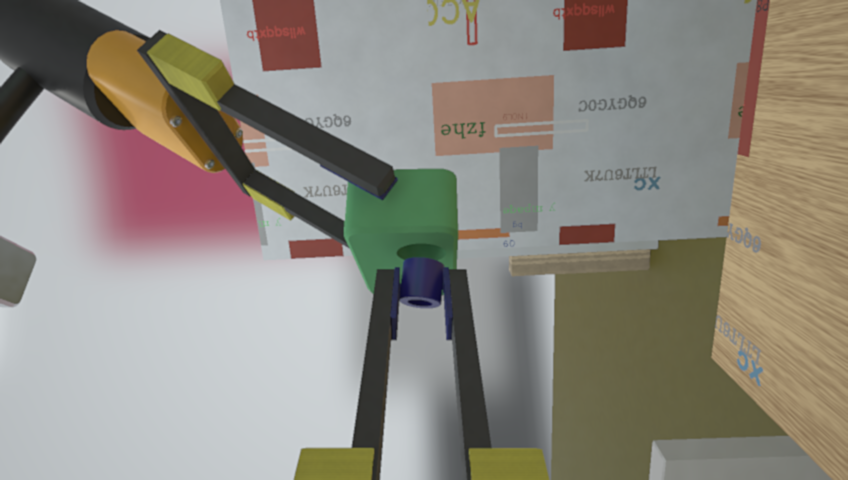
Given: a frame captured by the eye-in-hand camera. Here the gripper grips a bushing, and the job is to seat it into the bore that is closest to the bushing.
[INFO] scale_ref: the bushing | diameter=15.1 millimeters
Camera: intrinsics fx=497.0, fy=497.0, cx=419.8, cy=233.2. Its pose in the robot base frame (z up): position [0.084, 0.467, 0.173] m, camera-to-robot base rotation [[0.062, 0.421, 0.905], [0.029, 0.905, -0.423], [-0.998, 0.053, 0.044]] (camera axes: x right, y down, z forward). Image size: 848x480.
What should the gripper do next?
Tilt the bushing's tail end 6 degrees right, pivoting on its leading end. Shift the bushing 3.7 mm farther from the camera. Then push it straight in.
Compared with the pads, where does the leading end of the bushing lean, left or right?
Right
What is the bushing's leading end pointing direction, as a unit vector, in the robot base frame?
[-0.02, -0.99, -0.13]
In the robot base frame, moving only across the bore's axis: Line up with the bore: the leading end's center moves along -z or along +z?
+z
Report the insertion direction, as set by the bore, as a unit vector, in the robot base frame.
[0.00, -1.00, -0.03]
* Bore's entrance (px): (421, 253)
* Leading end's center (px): (423, 264)
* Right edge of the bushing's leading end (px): (444, 266)
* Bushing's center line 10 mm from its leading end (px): (421, 291)
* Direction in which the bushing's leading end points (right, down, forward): [0.10, -0.91, 0.39]
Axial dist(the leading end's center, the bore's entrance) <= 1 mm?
No
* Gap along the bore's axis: 6.0 mm
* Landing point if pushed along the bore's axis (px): (423, 249)
